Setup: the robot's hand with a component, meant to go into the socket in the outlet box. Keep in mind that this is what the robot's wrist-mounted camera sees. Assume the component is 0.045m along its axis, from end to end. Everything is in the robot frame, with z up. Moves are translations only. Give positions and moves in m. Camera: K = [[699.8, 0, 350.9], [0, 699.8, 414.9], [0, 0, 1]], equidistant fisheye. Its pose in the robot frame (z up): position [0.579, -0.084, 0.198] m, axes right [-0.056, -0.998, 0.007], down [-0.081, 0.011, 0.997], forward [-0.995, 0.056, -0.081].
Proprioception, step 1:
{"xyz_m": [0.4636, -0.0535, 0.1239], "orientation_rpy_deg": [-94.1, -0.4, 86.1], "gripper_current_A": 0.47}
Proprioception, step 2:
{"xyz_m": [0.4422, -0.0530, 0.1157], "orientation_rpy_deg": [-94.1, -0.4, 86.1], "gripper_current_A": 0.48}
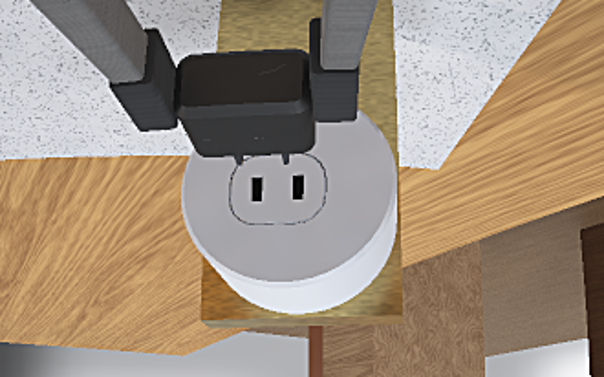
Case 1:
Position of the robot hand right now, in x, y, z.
[0.4422, -0.0530, 0.1157]
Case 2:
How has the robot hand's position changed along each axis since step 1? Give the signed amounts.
[-0.0214, 0.0005, -0.0082]
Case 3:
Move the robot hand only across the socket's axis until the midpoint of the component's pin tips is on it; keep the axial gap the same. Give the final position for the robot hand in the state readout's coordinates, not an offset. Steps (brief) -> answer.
Now at [0.4422, -0.0530, 0.1157]
Move by [0.0000, -0.0001, 0.0000]
x: 0.4422 + 0.0000 = 0.4422
y: -0.0530 - 0.0001 = -0.0531
z: 0.1157 + 0.0000 = 0.1157
Answer: [0.4422, -0.0531, 0.1157]
